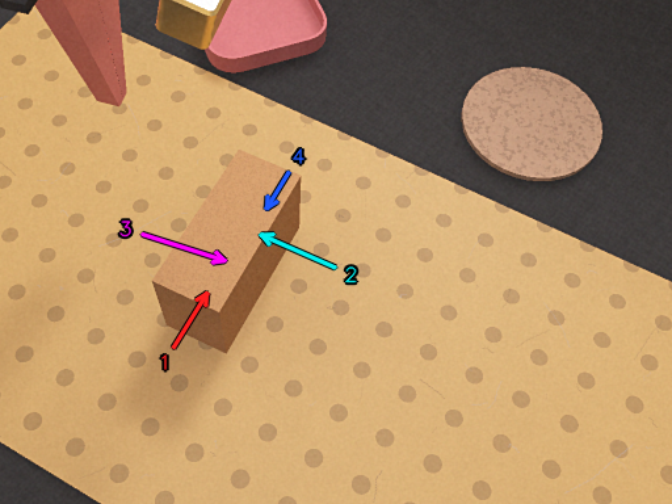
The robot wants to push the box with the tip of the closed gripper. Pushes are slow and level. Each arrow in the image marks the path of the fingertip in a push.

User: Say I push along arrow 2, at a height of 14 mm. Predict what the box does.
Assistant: It slides, and turns counterclockwise by about 20° (seen from above).
